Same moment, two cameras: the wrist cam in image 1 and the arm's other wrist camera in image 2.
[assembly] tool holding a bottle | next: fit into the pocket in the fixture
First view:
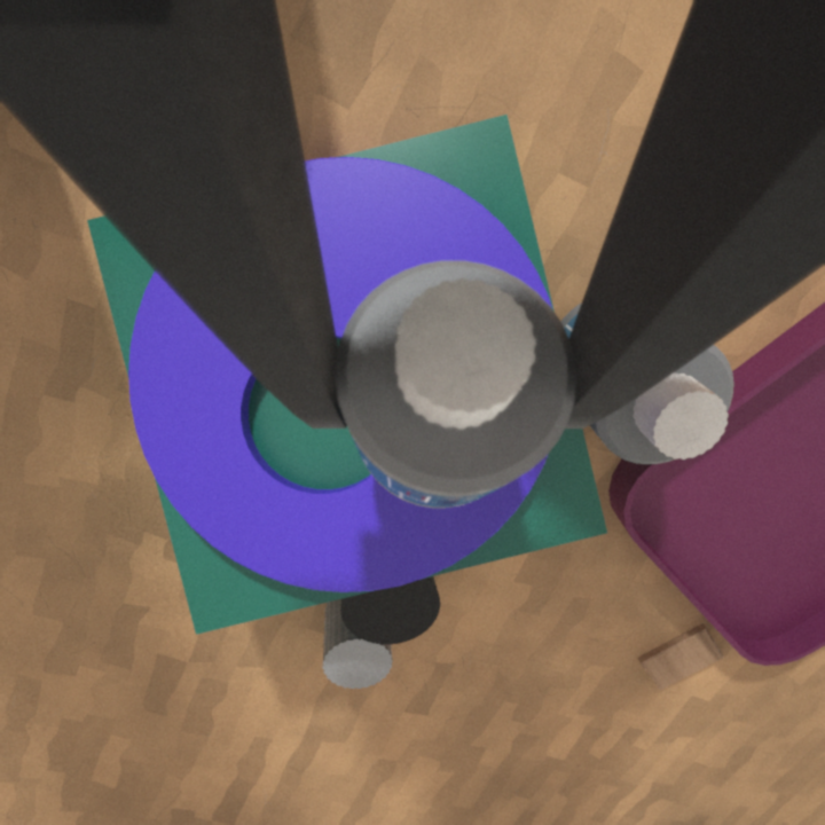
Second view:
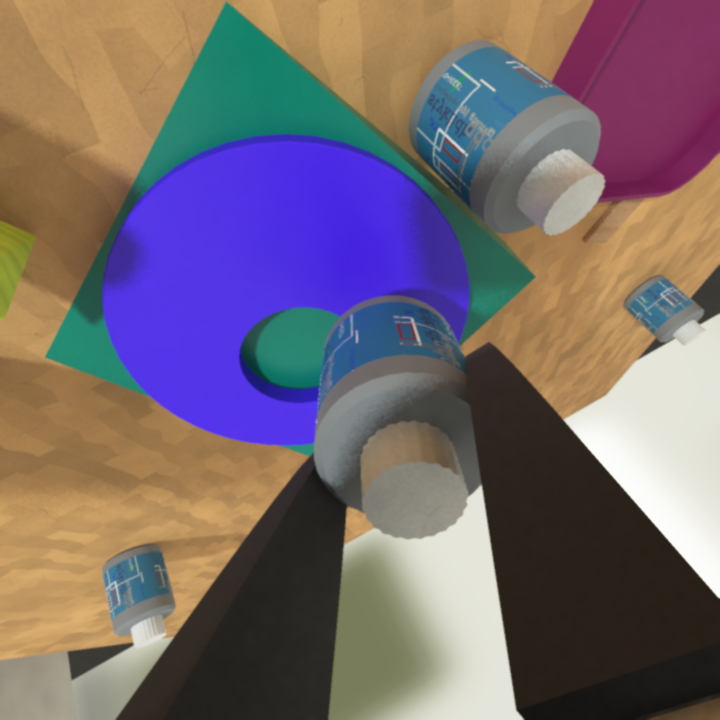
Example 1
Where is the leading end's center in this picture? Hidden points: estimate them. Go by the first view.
[438, 424]
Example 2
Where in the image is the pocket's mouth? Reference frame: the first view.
[320, 414]
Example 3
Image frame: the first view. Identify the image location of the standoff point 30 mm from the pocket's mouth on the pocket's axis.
[299, 418]
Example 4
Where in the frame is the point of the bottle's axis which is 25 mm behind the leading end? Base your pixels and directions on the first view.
[446, 399]
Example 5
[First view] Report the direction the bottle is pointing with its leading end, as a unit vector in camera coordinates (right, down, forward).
[-0.02, 0.21, 0.98]
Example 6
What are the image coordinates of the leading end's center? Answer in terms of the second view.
[389, 355]
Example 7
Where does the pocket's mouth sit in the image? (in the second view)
[302, 359]
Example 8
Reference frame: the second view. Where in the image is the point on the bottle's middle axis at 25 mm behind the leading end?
[397, 401]
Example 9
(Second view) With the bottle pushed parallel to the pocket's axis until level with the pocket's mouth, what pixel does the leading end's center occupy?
[375, 312]
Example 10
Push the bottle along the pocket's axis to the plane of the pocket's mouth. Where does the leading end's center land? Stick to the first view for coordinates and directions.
[434, 420]
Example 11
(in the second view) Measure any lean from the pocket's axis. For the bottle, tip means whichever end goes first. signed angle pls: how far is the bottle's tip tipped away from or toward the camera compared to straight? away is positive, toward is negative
+13°
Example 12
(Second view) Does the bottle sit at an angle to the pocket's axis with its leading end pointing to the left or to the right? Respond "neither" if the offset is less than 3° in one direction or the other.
right
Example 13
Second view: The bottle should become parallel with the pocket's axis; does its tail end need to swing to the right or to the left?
right
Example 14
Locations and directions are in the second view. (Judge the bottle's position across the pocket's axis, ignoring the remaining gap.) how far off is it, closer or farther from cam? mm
closer, 14.0 mm
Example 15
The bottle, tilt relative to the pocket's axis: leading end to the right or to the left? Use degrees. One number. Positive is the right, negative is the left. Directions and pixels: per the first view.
-1
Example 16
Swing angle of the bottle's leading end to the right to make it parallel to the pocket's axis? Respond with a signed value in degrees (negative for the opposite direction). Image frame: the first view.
+1
